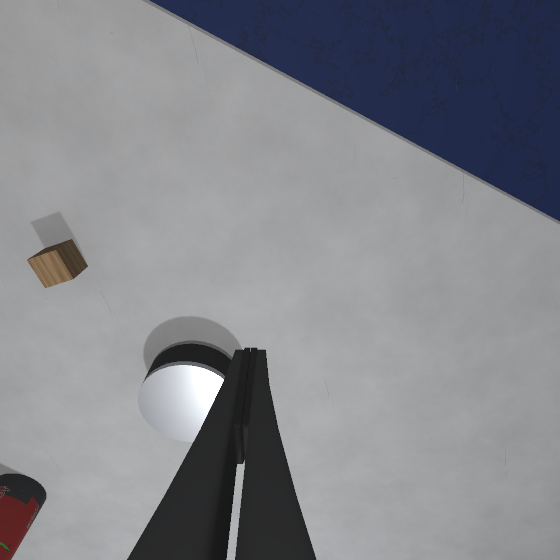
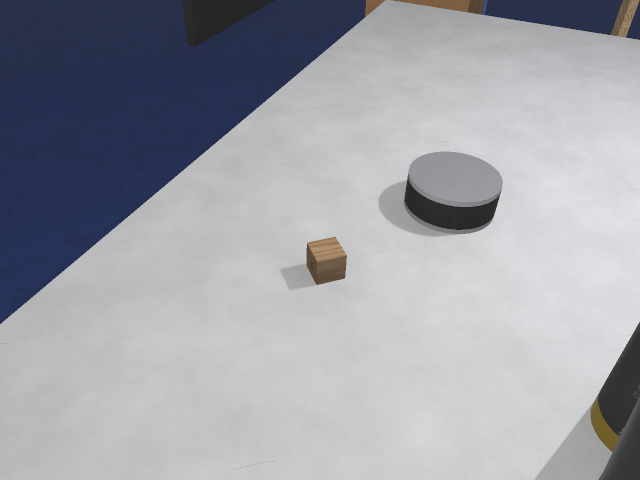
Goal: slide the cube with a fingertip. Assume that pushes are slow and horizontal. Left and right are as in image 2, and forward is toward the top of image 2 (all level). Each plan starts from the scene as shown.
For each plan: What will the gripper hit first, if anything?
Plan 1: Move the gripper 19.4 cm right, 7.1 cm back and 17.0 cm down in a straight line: The can
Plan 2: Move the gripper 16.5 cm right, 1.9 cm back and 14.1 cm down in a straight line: Nothing
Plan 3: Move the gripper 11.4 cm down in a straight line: Nothing
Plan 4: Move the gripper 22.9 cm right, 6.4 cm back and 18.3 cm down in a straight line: The can
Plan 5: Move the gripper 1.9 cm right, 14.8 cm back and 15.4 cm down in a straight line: Nothing
